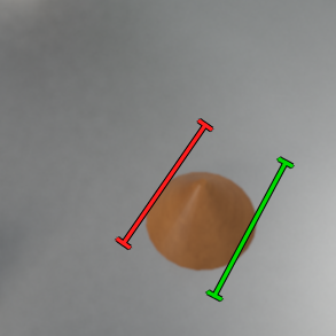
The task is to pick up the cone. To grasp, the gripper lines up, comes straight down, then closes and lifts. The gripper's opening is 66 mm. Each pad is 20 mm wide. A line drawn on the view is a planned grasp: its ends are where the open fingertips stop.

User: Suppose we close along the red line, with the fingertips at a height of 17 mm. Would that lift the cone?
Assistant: No.
